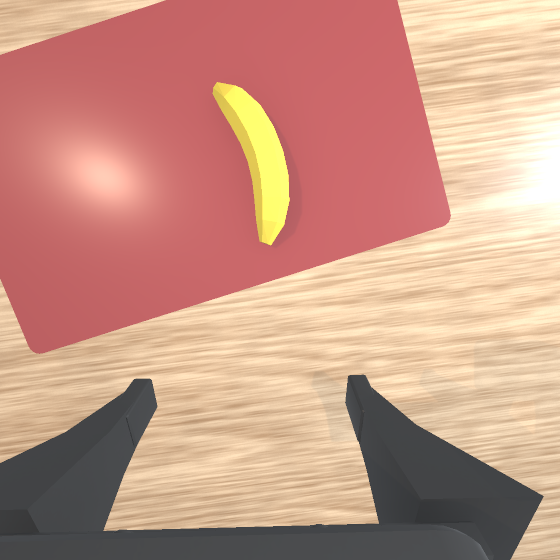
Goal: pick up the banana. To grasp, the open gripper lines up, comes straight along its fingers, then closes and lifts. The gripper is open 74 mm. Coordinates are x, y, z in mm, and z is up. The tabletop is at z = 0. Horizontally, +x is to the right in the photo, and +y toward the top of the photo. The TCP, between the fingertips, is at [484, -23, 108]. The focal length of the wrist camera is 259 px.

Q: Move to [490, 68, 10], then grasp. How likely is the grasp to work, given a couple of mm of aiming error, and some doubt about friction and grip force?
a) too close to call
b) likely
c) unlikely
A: a
